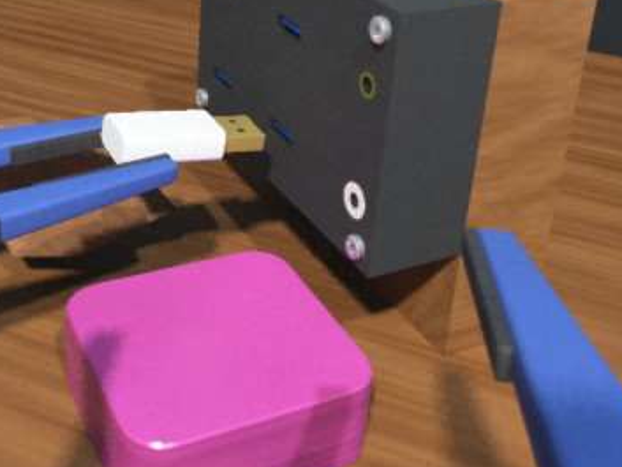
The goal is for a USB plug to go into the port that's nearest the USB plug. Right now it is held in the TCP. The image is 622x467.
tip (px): (254, 132)
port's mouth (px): (280, 134)
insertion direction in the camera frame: [0.87, -0.13, 0.47]
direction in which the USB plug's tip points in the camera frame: [0.87, -0.02, 0.50]
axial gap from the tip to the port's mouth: 7.9 mm
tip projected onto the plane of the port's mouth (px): (281, 128)
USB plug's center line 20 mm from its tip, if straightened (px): (183, 144)
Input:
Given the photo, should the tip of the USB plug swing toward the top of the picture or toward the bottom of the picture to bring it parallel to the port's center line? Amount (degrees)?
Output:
6.2° up
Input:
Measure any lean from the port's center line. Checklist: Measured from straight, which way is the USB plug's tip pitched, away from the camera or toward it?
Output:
The tip is pitched 2.5° away from the camera.
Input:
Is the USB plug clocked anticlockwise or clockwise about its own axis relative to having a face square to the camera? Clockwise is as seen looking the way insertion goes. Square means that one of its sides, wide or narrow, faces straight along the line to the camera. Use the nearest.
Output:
clockwise
